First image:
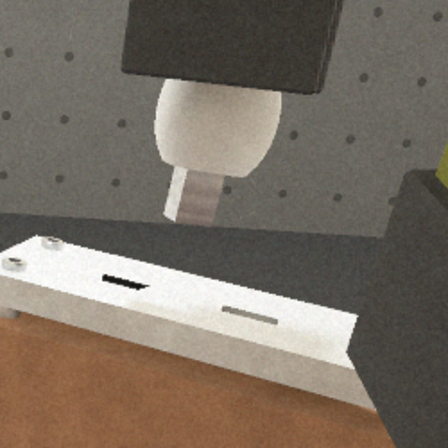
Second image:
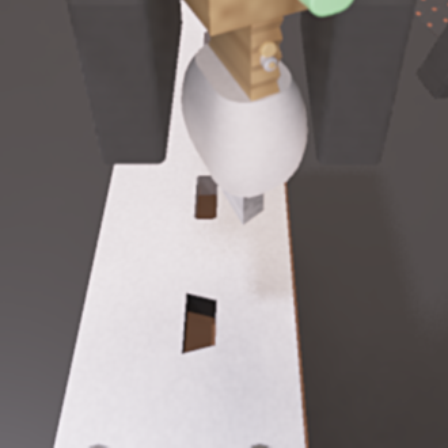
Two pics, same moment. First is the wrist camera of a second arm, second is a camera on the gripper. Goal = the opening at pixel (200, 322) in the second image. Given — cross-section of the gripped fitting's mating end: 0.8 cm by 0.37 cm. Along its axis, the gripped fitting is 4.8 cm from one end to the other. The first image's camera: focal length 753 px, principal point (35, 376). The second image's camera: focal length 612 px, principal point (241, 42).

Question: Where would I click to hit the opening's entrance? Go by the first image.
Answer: (123, 282)
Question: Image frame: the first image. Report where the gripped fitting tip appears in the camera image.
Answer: (190, 221)
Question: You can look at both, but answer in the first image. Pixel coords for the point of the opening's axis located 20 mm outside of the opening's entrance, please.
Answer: (147, 169)
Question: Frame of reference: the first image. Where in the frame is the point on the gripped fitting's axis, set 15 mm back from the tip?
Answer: (214, 124)
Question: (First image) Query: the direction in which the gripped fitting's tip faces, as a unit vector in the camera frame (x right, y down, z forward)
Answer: [-0.16, 0.90, 0.41]
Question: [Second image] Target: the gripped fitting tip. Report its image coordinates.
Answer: (242, 201)
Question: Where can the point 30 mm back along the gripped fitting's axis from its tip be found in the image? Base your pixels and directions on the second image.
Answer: (242, 26)
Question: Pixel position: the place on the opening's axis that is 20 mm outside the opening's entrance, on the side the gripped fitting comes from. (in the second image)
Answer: (193, 235)
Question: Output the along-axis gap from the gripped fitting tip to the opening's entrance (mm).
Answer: 14.2 mm
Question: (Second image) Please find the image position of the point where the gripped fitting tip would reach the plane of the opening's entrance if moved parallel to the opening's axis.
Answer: (241, 260)
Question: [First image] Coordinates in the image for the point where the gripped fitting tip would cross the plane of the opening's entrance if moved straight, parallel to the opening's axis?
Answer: (170, 305)
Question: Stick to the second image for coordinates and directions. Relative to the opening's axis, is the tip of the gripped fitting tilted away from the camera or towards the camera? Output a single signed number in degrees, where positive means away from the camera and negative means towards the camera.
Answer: -1
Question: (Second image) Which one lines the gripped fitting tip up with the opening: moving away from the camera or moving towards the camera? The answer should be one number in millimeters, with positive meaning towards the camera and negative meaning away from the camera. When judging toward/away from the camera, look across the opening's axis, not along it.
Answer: 9.6
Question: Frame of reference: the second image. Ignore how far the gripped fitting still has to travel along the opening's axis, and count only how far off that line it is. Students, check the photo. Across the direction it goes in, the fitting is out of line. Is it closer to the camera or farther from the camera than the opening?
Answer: Farther
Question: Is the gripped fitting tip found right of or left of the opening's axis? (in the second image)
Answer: Right
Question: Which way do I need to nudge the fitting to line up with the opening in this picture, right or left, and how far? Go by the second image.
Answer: Left, 6.5 mm
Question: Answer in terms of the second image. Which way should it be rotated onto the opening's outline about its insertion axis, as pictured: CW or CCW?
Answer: CW
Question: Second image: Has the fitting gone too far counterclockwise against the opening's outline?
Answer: Yes
